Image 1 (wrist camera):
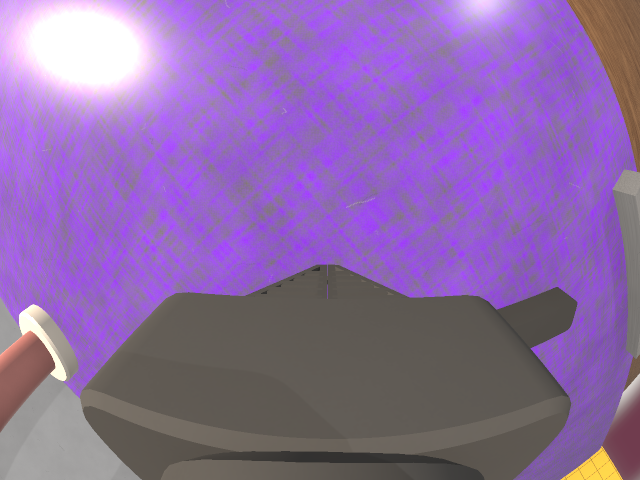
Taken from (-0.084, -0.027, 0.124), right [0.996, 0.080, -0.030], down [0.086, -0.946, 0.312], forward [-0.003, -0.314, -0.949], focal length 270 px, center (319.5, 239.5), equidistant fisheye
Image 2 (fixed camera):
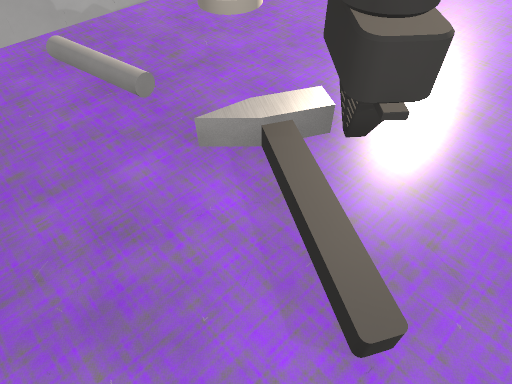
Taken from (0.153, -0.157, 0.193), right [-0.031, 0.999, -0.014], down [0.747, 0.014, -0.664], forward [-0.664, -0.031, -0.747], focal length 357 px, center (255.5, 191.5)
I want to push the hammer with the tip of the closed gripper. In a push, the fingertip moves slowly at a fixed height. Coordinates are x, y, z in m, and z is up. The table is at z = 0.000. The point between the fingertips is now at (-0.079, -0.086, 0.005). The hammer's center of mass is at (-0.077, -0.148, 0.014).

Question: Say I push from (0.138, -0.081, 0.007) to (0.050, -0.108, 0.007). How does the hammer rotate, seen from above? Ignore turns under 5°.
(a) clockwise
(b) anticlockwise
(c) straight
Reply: c
